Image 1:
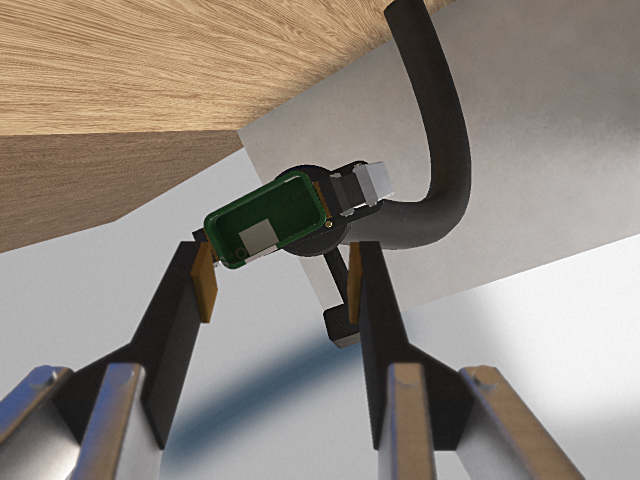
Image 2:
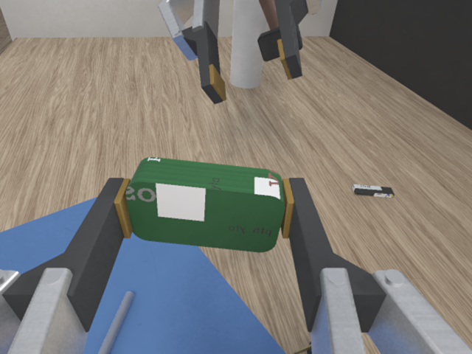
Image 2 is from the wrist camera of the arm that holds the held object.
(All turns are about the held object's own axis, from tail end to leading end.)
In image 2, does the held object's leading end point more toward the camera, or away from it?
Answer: away
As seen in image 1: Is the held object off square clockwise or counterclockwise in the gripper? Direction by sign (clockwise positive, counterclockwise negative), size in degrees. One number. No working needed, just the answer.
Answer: -5
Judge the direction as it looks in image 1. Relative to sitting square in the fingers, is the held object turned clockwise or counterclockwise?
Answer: counterclockwise
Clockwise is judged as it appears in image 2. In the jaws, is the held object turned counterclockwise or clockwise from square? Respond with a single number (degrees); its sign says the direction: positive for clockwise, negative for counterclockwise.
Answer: 5
